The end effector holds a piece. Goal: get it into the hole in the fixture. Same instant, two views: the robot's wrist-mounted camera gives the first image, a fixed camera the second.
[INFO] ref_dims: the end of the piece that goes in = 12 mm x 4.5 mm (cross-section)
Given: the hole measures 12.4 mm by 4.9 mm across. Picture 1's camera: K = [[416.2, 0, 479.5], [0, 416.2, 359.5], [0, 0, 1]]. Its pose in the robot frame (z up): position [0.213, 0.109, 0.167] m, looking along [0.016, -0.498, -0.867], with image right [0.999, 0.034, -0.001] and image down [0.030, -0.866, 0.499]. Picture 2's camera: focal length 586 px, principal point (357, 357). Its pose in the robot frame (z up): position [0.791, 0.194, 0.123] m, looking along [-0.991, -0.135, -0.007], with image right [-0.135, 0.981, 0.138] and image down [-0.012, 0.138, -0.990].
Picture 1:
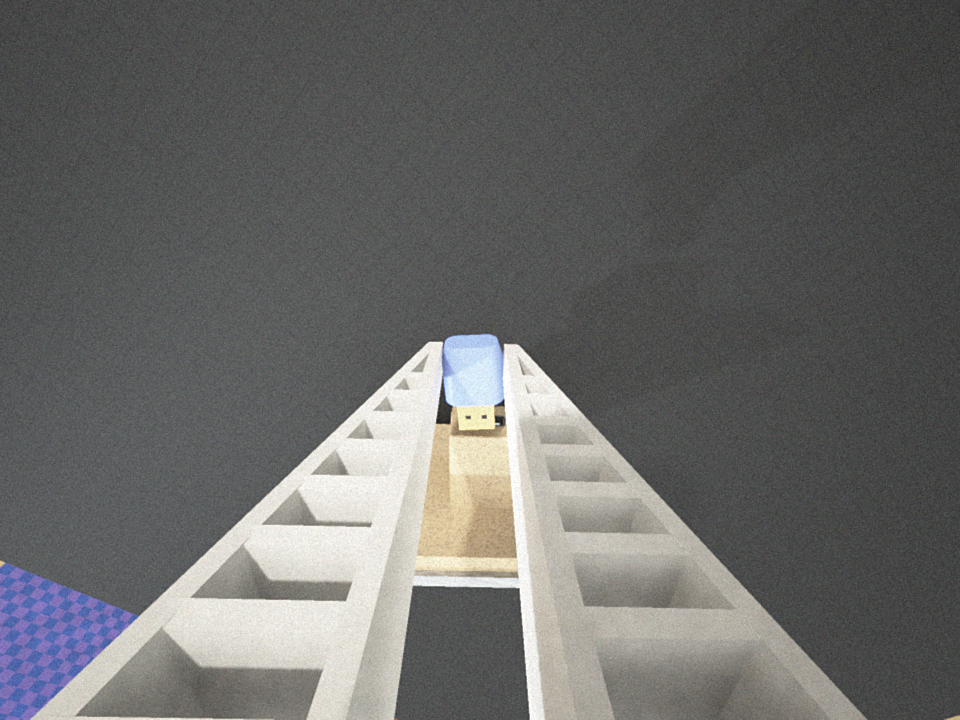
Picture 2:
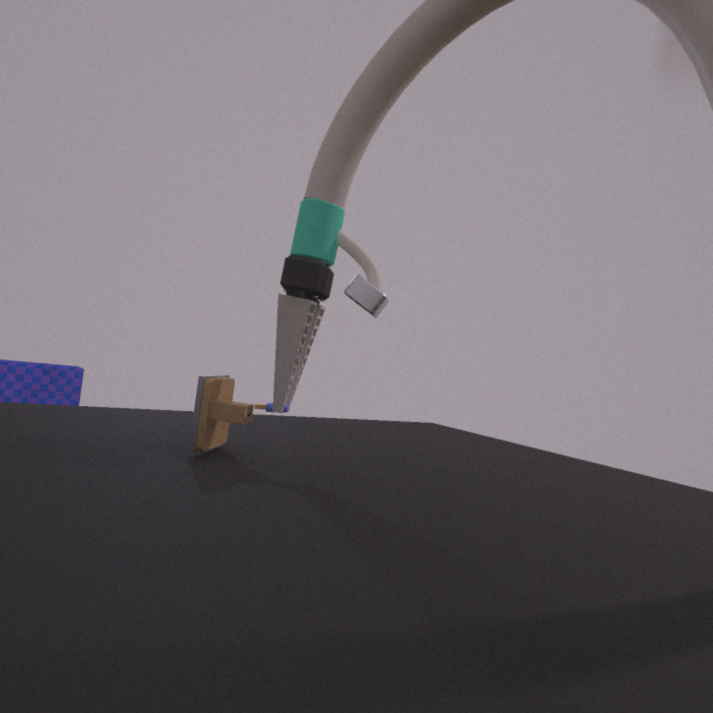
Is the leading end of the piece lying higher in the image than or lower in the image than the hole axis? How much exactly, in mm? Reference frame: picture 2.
Higher, 9.2 mm
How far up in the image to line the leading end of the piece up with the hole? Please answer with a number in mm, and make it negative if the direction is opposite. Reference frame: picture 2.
-9.2
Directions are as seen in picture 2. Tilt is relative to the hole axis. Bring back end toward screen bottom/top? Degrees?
Toward screen bottom, 4.6°
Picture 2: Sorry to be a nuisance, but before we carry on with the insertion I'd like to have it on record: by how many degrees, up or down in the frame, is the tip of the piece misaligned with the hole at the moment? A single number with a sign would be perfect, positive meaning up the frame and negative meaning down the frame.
-4.6°
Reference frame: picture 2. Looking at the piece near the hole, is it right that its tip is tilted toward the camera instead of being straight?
Yes
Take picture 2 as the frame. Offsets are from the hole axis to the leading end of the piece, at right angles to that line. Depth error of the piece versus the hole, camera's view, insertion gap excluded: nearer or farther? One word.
farther
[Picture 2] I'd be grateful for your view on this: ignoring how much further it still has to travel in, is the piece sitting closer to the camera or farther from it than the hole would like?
farther
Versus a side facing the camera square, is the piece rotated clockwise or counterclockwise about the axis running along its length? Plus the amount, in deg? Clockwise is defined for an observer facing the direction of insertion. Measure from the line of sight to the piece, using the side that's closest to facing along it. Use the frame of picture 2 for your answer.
Unclear from this view: probably between 3.0° clockwise and 37.0° counterclockwise. I'd look again from closer, or from another side.
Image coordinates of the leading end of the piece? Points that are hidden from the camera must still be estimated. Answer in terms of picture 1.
(477, 425)
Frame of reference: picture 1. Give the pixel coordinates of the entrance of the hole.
(486, 420)
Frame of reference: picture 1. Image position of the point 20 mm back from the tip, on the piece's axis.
(473, 378)
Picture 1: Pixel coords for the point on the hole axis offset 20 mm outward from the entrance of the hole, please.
(488, 373)
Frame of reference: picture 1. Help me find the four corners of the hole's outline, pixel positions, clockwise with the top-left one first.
(469, 415), (503, 416), (503, 425), (469, 424)
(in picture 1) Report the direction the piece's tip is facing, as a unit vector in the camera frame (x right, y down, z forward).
[0.05, 0.83, 0.56]
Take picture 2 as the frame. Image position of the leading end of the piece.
(255, 406)
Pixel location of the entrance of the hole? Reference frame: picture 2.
(248, 414)
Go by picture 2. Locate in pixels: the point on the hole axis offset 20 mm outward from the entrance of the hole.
(267, 417)
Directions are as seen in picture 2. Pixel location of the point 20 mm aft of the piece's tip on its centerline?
(275, 407)
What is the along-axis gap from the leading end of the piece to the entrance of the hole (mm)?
4.8 mm
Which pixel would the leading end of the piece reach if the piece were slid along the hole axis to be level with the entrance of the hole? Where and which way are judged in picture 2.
(251, 405)
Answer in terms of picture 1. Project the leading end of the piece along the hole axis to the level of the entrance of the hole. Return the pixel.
(476, 436)
